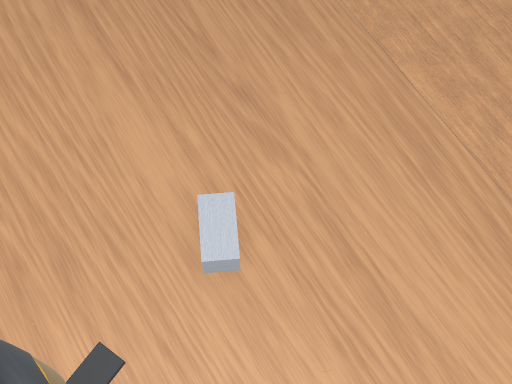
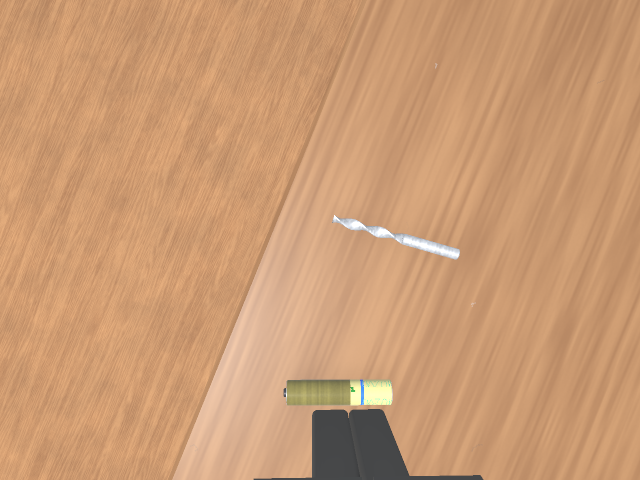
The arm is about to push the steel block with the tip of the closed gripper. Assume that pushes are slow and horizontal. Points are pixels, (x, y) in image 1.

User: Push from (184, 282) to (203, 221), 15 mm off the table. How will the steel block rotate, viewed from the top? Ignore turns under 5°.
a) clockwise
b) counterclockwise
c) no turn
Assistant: a
